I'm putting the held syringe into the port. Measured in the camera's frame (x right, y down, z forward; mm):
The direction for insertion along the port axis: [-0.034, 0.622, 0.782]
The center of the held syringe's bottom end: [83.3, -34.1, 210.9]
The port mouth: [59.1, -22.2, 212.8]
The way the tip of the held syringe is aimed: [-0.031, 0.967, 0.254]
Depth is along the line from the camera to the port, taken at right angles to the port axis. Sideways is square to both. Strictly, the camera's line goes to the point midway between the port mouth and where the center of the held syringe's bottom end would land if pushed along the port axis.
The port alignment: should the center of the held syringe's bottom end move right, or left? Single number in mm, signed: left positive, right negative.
18
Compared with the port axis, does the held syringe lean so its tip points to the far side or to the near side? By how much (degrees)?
near side, 34°
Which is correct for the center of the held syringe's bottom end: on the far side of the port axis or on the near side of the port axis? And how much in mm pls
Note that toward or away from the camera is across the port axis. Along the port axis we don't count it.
far side, 18 mm
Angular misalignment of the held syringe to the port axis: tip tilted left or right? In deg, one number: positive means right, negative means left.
15
